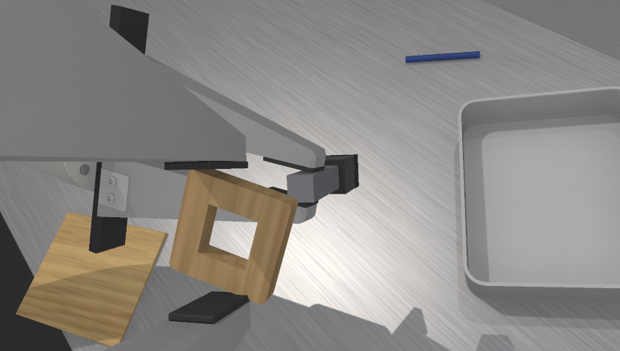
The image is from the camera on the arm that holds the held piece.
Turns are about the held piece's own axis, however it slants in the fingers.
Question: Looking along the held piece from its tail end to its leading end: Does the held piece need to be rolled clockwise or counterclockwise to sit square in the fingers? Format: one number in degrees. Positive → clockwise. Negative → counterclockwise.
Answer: -20

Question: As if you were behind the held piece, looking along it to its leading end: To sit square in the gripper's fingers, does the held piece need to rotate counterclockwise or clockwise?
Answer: counterclockwise

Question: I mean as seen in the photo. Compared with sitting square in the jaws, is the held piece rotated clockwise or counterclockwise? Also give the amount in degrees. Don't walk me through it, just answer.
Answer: 20 degrees clockwise

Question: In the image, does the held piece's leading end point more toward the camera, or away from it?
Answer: away

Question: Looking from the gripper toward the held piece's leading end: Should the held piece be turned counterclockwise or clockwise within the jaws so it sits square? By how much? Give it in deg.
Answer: 20 degrees counterclockwise
